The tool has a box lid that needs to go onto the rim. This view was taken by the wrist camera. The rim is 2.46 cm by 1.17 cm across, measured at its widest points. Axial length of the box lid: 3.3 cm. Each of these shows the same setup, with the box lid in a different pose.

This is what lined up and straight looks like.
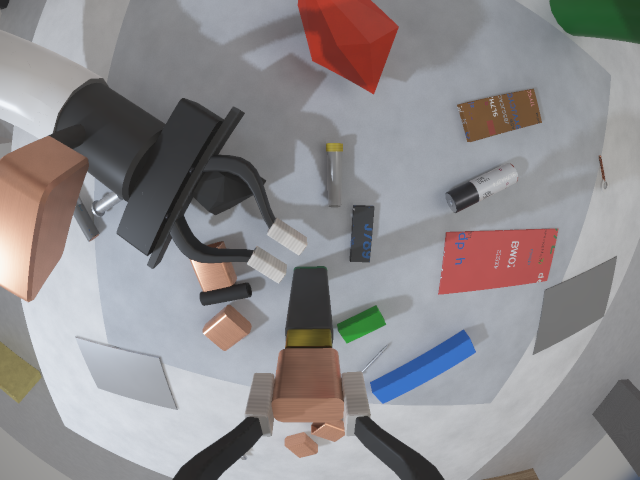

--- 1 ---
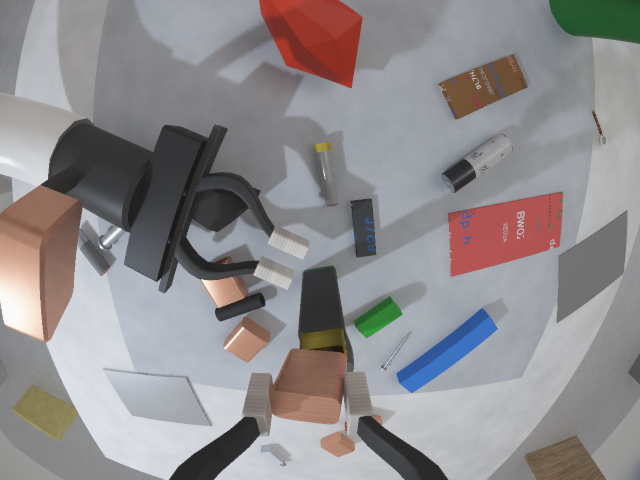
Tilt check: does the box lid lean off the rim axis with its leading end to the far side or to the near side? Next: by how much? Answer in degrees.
Far side, 5°

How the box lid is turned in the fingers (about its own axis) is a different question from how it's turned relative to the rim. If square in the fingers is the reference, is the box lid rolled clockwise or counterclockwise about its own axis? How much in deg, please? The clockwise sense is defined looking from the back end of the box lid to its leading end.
0°
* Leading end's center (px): [317, 363]

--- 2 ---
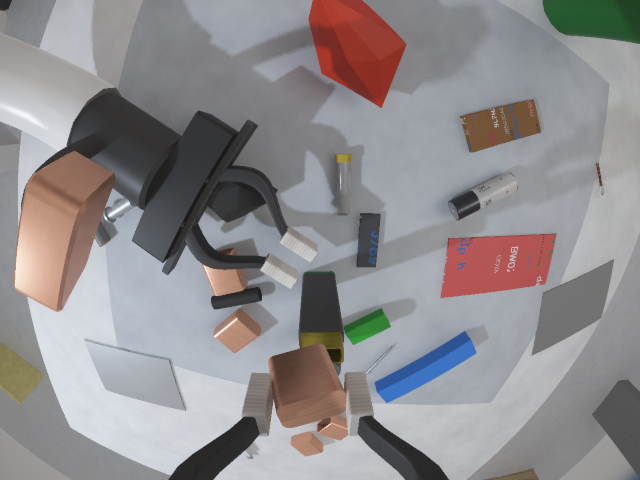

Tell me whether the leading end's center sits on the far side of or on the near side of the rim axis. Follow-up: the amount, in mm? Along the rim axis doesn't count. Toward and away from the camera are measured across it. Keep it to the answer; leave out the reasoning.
Near side, 7 mm

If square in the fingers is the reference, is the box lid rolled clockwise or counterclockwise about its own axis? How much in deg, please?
Counterclockwise, 10°
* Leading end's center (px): [298, 361]

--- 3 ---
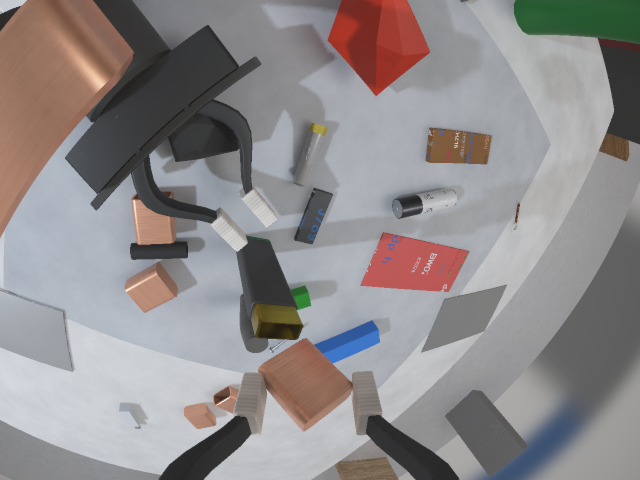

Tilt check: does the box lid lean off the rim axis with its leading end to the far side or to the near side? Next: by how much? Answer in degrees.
Near side, 15°

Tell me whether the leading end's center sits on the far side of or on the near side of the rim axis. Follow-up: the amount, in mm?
Far side, 2 mm

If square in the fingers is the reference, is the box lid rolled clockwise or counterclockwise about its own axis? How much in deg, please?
Clockwise, 9°
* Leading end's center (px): [283, 359]

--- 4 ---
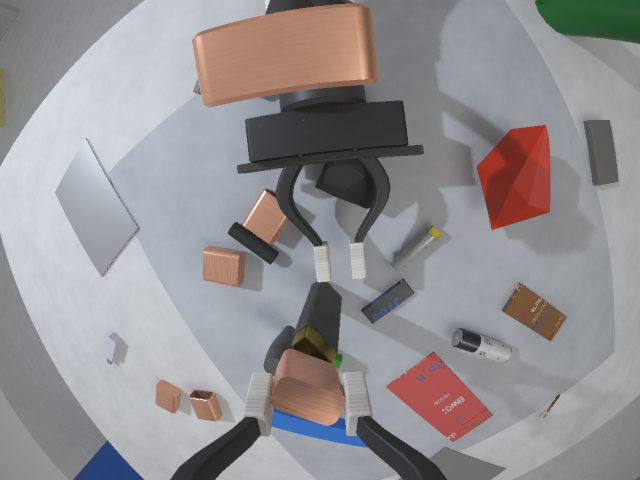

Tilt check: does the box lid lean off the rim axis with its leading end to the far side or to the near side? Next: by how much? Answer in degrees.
Far side, 13°

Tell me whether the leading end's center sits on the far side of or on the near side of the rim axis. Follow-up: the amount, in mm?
Far side, 2 mm

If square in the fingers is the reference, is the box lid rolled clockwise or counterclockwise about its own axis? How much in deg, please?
Clockwise, 24°
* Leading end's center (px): [307, 370]

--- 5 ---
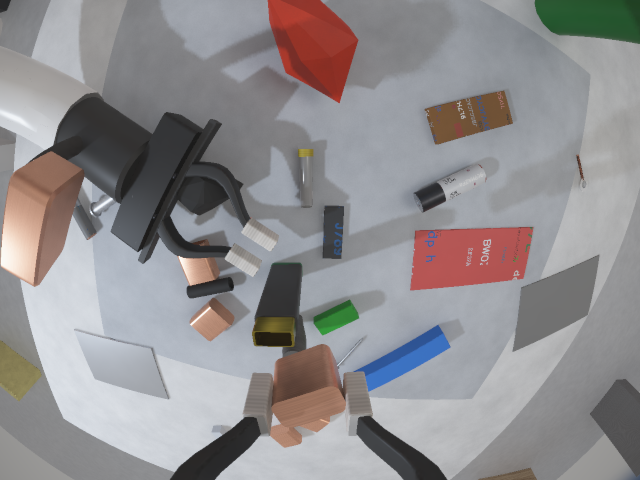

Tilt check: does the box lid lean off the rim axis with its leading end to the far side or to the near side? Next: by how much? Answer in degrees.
Far side, 7°

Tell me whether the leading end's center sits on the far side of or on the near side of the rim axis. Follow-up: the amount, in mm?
Near side, 5 mm

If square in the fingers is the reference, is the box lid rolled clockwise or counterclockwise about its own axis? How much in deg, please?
Counterclockwise, 21°
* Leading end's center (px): [305, 364]

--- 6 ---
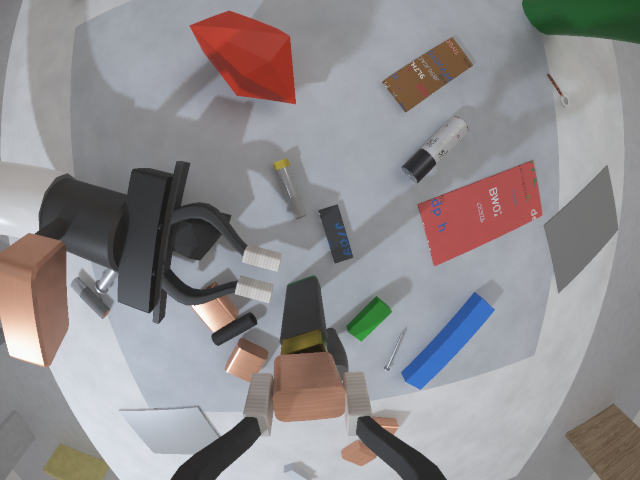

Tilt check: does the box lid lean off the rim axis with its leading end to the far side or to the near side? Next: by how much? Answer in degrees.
Far side, 9°

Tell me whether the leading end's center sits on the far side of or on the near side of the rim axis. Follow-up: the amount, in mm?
0 mm

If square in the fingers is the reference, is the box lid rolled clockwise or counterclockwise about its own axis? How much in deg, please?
Counterclockwise, 1°
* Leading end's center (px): [304, 367]

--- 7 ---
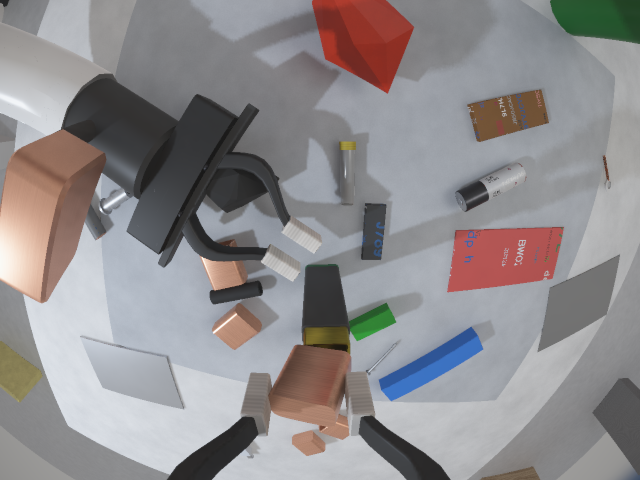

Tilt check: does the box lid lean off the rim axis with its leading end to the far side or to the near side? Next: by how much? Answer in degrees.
Near side, 4°

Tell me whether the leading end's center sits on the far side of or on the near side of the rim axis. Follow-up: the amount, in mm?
Near side, 1 mm

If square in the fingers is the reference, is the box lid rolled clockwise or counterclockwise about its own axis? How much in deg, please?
Counterclockwise, 3°
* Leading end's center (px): [322, 359]
